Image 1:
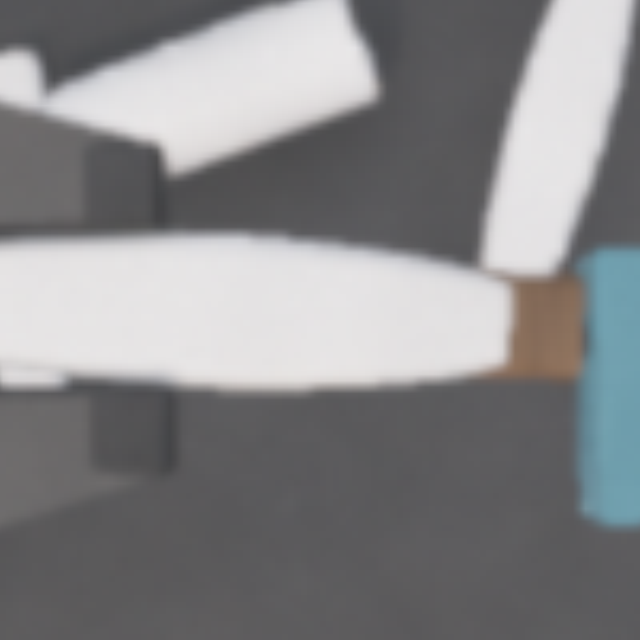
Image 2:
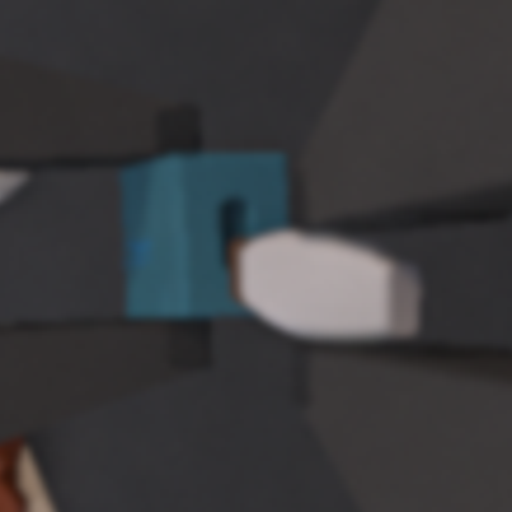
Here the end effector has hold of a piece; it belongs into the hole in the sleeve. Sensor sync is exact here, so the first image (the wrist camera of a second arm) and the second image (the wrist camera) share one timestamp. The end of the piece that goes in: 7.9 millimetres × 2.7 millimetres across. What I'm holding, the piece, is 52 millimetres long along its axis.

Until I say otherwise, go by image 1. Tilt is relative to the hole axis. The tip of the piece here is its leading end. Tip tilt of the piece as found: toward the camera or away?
As found, the tip is tilted 5° away from the camera.
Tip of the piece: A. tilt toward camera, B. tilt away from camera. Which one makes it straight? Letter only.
A
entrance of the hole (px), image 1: [588, 387]
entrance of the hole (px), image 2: [237, 233]
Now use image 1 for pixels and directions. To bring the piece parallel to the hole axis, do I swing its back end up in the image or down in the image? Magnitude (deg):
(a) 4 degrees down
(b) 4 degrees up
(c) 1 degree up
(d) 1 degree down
a
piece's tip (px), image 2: [240, 270]
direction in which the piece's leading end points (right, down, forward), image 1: [1.00, 0.04, -0.01]
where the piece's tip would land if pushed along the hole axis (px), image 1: [586, 327]
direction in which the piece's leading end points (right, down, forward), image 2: [-0.08, -0.10, 0.99]
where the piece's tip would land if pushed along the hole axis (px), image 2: [239, 270]
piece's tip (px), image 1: [580, 327]
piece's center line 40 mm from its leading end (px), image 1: [41, 304]
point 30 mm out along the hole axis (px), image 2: [342, 221]
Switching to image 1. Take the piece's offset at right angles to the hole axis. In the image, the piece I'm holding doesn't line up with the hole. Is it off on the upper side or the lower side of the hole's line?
upper
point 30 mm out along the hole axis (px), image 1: [186, 398]
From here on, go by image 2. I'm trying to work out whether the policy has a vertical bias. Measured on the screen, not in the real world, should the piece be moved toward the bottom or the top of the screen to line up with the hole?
Top
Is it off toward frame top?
No
